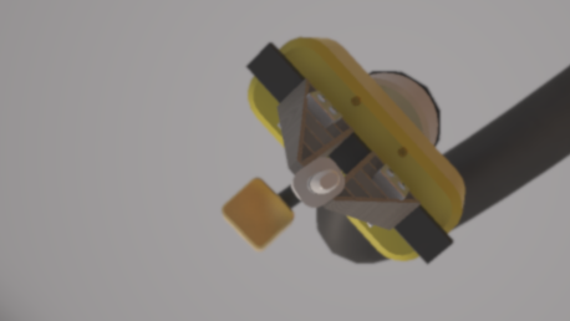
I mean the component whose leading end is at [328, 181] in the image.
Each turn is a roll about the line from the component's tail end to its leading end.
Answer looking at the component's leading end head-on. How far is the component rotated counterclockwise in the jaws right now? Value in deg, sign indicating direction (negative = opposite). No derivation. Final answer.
-8
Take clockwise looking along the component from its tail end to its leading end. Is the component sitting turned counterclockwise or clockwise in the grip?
Counterclockwise
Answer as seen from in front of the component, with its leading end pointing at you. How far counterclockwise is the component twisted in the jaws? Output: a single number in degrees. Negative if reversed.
-8
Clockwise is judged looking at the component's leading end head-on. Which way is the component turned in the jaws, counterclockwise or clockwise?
Clockwise
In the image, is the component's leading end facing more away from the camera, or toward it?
Toward
